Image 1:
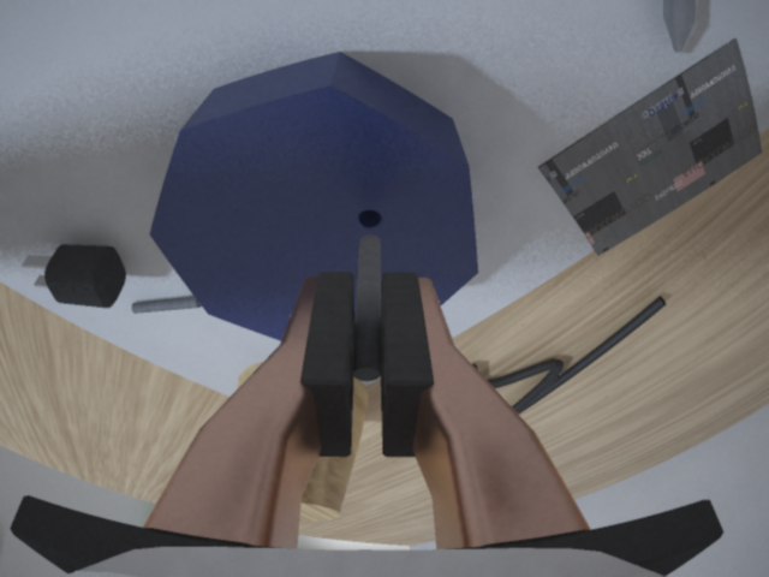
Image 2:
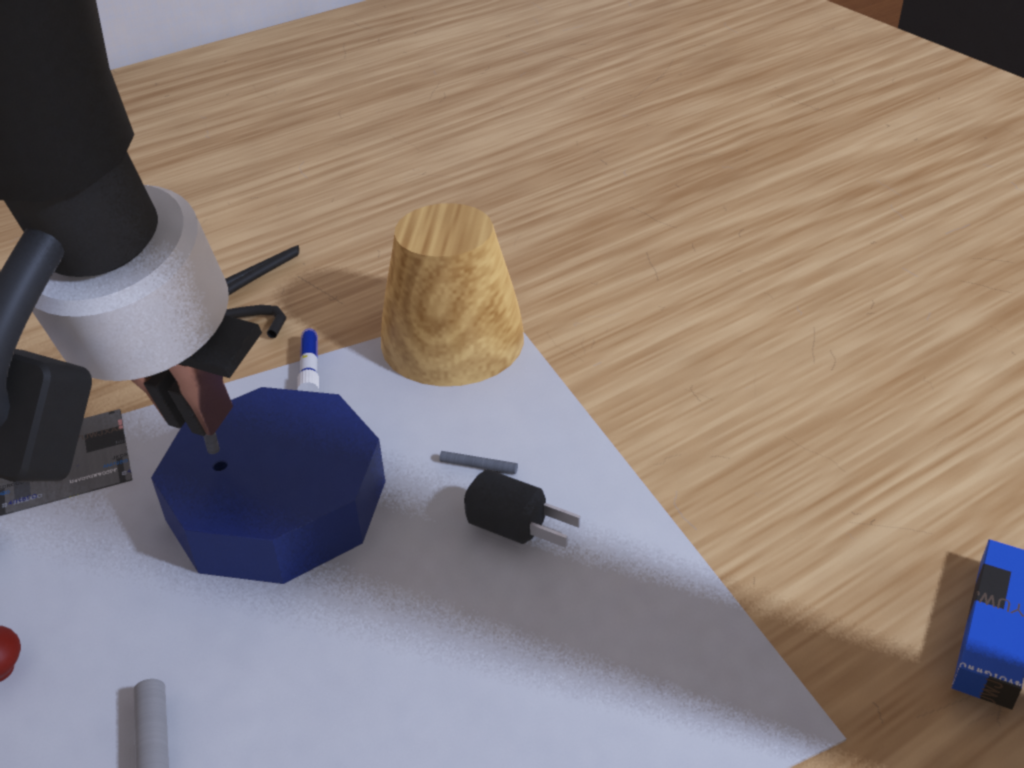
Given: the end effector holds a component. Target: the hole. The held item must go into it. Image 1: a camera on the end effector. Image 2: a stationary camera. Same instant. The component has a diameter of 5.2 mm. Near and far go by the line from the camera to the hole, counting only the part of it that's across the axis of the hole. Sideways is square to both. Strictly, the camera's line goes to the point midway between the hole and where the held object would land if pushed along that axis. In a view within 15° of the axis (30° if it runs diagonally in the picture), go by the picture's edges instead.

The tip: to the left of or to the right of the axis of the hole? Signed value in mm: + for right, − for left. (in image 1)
0
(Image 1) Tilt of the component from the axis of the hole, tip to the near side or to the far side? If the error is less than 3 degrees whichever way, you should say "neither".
neither
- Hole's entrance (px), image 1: [369, 220]
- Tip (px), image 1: [370, 242]
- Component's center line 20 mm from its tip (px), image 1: [368, 306]
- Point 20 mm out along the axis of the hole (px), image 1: [369, 274]
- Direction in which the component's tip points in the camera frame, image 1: [0.01, -0.74, 0.67]
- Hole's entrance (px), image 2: [219, 465]
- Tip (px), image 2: [213, 449]
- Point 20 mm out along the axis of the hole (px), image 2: [210, 431]
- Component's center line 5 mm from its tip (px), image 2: [211, 441]
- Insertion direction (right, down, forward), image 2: [0.03, 0.77, 0.64]
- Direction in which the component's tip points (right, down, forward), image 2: [0.02, 0.77, 0.64]
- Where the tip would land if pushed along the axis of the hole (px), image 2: [218, 466]
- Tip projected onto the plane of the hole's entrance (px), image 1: [370, 217]
